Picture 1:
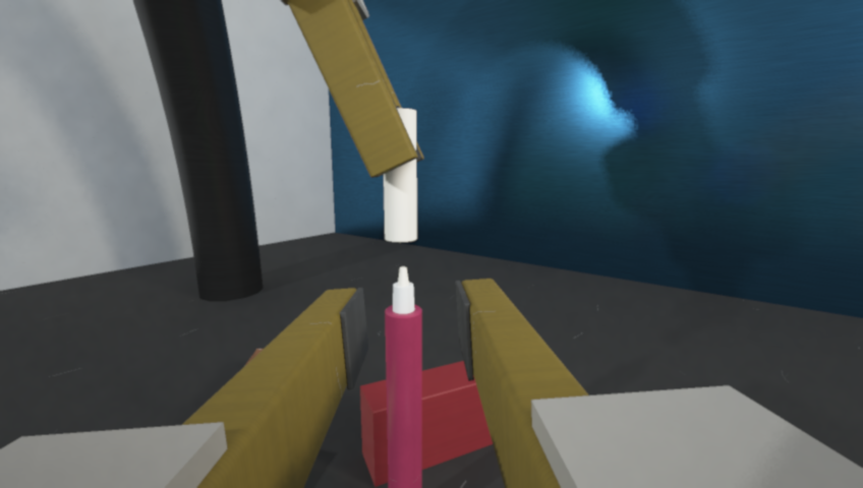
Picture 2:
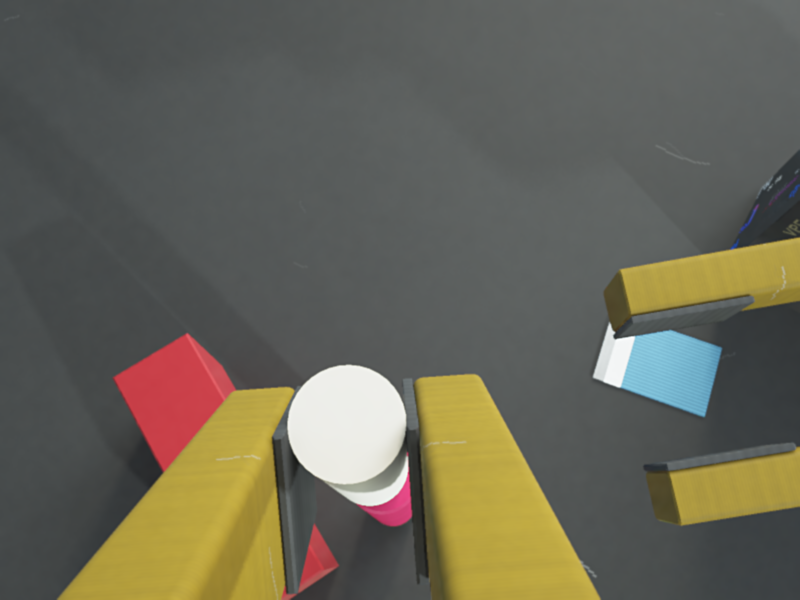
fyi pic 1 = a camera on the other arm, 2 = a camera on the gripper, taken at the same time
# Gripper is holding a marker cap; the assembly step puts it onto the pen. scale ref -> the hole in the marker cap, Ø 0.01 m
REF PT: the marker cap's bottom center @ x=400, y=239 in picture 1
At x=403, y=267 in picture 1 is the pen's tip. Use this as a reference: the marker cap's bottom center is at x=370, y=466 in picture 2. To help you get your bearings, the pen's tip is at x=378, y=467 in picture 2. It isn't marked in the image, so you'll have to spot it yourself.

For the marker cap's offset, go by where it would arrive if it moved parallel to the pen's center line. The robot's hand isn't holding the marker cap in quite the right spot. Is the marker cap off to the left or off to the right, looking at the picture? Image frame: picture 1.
It's off to the left.

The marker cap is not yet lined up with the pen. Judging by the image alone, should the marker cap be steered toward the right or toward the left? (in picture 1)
Toward the right

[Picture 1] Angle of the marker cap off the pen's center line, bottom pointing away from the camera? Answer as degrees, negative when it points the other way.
0

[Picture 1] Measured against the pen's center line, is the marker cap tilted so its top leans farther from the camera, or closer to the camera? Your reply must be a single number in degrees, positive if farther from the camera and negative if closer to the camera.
0

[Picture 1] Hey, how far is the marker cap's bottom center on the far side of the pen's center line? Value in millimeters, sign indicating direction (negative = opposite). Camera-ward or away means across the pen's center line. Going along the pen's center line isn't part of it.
1.2

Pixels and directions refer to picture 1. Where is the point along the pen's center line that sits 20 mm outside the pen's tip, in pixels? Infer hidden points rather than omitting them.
x=402, y=219

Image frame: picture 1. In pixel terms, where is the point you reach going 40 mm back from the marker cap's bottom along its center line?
x=399, y=136

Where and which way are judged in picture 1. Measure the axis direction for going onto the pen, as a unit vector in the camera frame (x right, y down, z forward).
[-0.01, 0.98, 0.21]

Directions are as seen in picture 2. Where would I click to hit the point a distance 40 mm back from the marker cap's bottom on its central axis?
x=353, y=434

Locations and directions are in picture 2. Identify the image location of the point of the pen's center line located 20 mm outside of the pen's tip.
x=373, y=455

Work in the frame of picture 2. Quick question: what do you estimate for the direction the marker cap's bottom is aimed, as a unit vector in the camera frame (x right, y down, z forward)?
[0.01, 0.31, 0.95]

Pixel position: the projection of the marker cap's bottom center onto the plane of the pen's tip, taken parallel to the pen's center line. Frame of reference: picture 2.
x=373, y=473

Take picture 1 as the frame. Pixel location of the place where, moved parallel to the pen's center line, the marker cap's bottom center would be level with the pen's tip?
x=401, y=267

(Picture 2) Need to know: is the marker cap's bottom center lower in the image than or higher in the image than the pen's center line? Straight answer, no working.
lower
